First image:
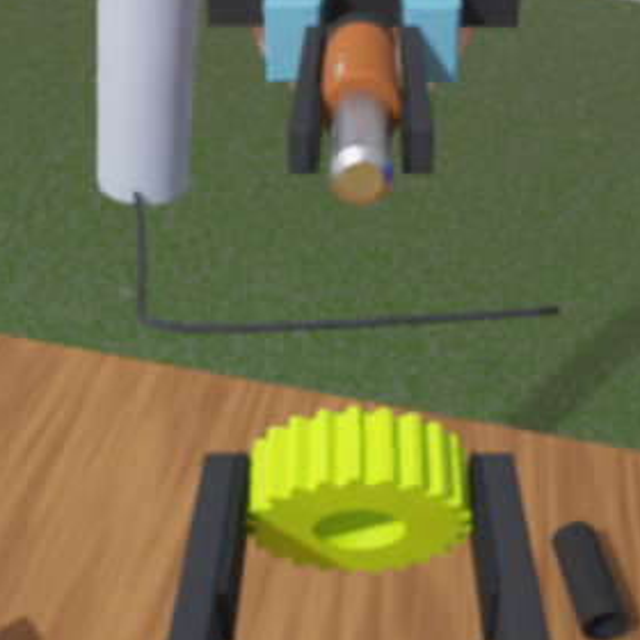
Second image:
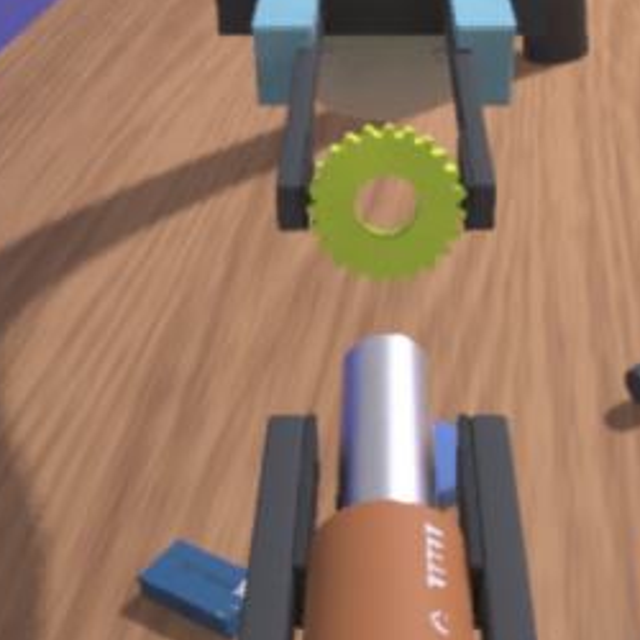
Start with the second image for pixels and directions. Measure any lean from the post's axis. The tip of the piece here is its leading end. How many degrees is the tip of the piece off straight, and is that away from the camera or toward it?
21°, toward the camera

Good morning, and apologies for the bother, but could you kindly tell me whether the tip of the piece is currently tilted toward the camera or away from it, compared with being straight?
Toward

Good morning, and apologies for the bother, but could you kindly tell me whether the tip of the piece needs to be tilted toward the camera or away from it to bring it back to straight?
Away

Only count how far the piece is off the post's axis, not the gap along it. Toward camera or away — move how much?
13.9 mm toward the camera.

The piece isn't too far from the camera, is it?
Yes, it is.
